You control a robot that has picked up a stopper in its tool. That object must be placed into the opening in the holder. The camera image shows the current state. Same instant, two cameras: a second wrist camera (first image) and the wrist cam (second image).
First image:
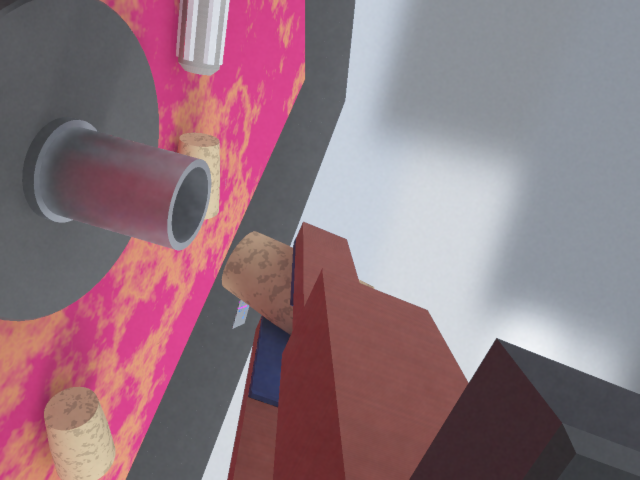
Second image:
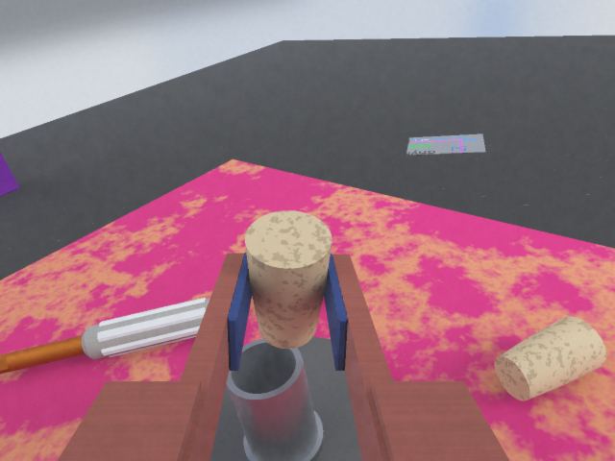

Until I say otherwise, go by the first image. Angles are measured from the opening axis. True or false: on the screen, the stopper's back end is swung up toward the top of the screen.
False

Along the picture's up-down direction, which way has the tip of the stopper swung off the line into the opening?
Upward

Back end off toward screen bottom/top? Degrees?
Toward screen bottom, 13°

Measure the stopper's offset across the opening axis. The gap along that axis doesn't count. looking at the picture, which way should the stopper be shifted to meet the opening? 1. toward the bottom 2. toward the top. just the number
2

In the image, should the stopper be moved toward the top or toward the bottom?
Top

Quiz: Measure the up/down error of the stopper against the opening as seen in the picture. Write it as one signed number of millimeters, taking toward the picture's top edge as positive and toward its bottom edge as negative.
-11 mm

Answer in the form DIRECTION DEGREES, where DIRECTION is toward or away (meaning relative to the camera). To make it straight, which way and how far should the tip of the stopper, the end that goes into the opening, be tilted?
toward 6

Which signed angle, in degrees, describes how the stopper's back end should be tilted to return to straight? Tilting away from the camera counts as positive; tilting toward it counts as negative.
+6°

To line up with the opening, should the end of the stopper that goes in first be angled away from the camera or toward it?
toward

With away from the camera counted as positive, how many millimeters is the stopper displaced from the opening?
3 mm

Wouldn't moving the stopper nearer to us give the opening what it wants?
Yes

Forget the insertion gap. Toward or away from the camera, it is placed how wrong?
Too far away from the camera
